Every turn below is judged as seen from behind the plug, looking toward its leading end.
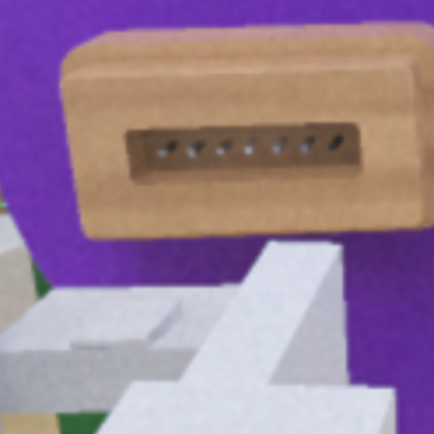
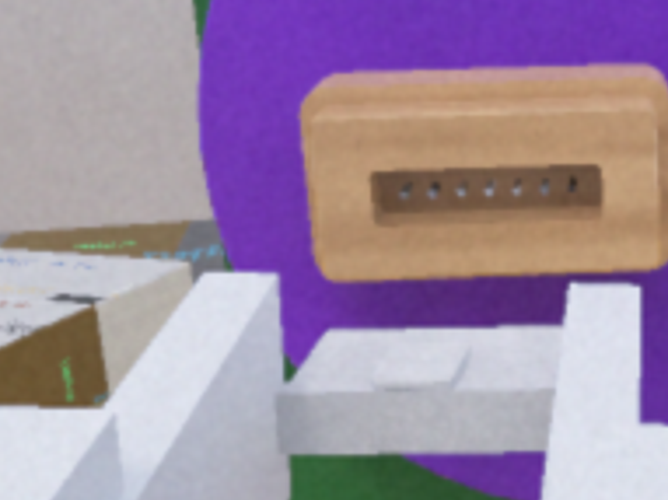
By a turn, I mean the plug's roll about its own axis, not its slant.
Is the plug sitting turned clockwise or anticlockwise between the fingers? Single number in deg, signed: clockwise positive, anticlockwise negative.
-5
